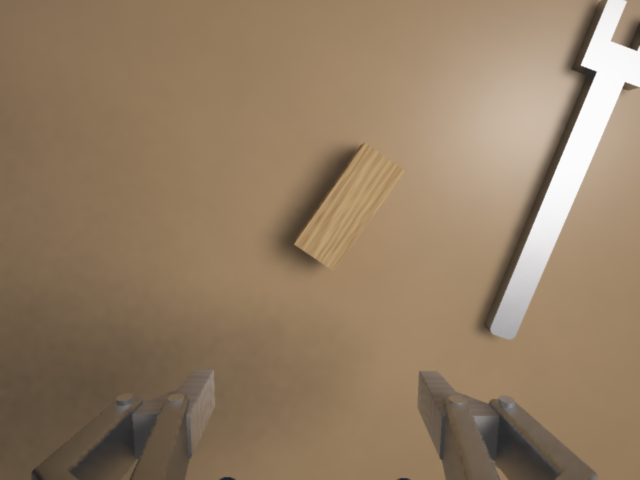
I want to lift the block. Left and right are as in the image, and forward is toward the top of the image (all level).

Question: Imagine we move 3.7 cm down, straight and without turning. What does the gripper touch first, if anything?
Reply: Nothing
